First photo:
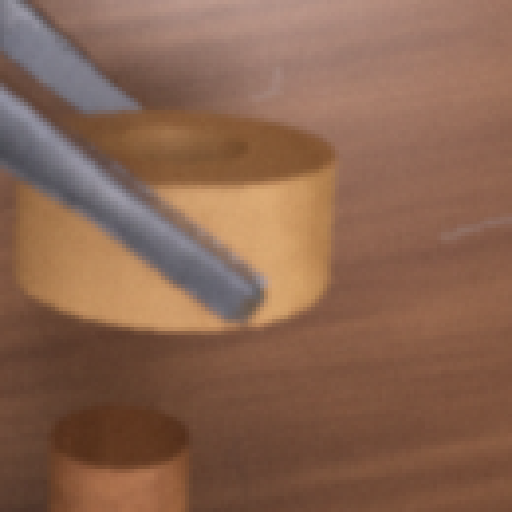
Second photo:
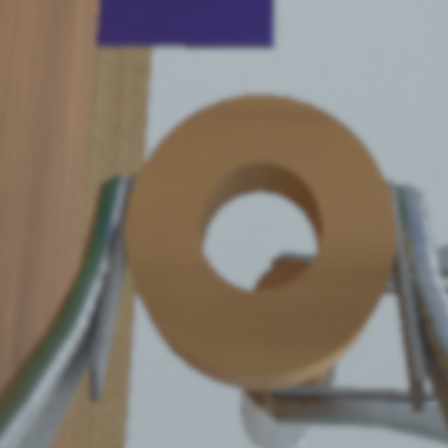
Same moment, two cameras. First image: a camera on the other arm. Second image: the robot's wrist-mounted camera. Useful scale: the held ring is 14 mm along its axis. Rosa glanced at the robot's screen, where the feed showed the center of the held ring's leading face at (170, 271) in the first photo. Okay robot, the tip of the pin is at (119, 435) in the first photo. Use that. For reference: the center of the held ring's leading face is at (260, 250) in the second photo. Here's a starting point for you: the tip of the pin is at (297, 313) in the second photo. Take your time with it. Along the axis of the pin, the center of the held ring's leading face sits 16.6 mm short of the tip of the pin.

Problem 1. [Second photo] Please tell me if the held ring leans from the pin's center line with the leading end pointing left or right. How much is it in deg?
0°
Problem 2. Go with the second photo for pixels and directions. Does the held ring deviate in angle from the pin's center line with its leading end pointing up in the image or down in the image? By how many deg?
0°
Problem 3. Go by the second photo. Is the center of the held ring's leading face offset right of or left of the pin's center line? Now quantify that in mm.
Left, 5.6 mm
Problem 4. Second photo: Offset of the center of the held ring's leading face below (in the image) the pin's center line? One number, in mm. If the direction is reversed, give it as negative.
-5.1
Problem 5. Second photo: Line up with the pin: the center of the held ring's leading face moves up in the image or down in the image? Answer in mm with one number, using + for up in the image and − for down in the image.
-5.1
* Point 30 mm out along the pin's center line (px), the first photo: (127, 164)
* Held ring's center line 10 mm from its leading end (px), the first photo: (173, 183)
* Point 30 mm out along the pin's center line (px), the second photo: (306, 269)
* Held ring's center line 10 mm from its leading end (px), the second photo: (260, 232)
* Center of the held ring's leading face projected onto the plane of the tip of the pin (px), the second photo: (259, 276)
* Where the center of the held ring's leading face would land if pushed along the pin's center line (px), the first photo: (165, 412)
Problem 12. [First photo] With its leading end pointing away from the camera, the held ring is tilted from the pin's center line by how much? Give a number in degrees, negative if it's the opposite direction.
0
